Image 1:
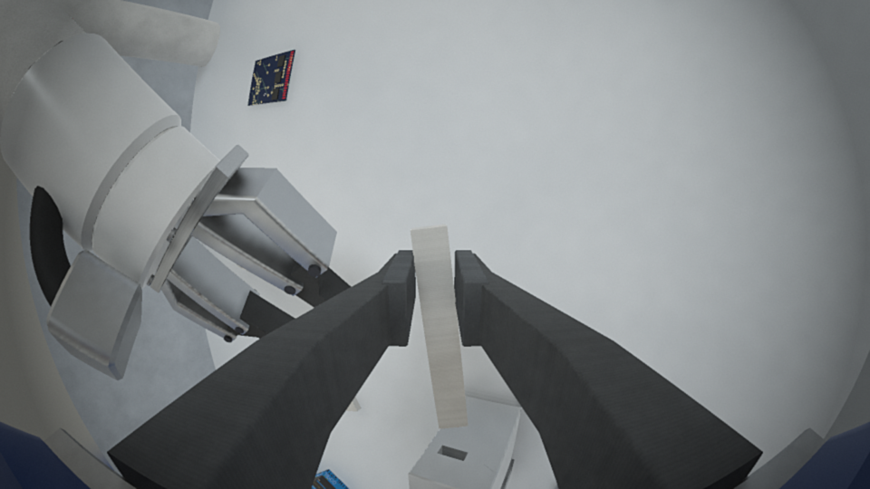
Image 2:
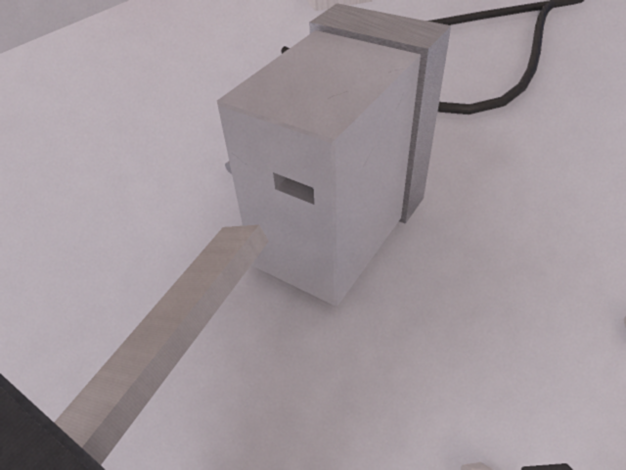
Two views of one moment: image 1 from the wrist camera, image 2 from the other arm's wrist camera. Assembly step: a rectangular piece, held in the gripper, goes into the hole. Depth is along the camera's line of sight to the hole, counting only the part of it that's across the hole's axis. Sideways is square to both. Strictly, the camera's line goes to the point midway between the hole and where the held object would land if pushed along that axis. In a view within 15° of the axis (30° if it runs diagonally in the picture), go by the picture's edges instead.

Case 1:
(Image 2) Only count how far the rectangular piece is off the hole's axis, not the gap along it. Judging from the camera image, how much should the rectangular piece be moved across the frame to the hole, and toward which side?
1 mm toward the right

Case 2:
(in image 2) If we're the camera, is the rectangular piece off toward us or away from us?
toward us

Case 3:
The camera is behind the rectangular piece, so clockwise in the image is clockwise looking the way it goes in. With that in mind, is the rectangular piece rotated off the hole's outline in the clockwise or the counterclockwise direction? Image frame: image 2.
It's rotated off in the counterclockwise direction.

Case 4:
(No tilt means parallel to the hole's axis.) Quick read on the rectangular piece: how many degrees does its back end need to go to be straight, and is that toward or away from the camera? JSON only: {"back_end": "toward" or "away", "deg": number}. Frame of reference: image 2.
{"back_end": "away", "deg": 5}

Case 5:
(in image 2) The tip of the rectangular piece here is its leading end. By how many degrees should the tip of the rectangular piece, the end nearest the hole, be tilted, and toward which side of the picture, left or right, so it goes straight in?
5° to the right

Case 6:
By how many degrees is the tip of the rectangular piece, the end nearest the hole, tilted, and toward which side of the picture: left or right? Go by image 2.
5° to the left

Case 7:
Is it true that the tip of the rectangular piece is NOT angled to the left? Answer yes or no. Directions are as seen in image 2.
no
